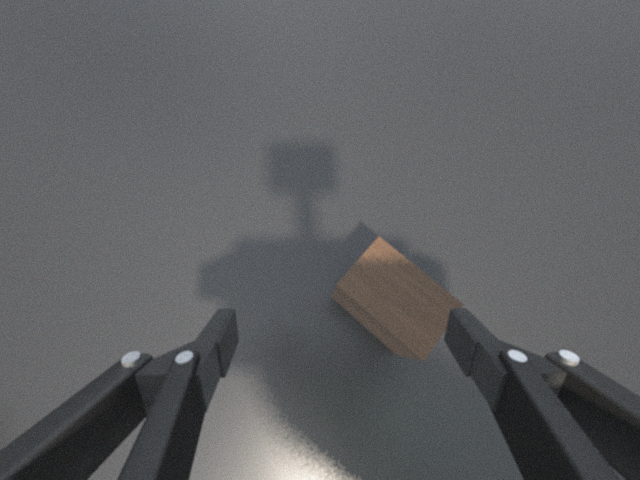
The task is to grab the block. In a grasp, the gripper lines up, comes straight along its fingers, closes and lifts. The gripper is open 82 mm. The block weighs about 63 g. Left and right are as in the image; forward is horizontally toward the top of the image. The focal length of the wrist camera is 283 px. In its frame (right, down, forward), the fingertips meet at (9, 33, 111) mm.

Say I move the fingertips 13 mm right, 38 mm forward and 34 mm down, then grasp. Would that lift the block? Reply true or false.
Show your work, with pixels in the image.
Open fingertips: (284, 253) and (433, 254)
Their height above the table: 51 mm
Way in: clear.
The fingers overlap it by 8 mm from their tips.
They meet a corner or a slope.
That's too steep for friction to hold.
Answer: false

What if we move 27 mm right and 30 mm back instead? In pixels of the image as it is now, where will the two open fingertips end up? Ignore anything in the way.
(304, 412) and (531, 410)

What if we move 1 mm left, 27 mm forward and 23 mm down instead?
(252, 269) and (416, 269)

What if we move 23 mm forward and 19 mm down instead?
(252, 275) and (422, 275)

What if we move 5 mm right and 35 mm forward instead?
(257, 240) and (447, 240)

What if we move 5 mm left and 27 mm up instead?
(197, 321) and (470, 321)

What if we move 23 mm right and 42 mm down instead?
(301, 327) and (454, 327)
